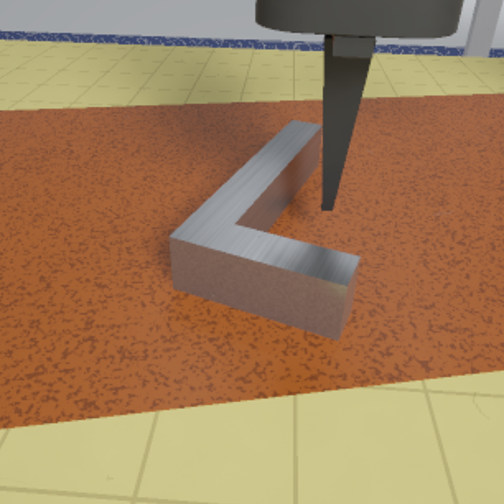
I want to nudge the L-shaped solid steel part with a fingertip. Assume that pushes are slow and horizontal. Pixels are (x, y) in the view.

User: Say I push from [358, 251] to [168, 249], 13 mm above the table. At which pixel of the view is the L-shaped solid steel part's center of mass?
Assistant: [265, 212]

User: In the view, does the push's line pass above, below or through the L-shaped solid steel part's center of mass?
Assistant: Below it

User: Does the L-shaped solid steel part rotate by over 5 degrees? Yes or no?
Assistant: Yes
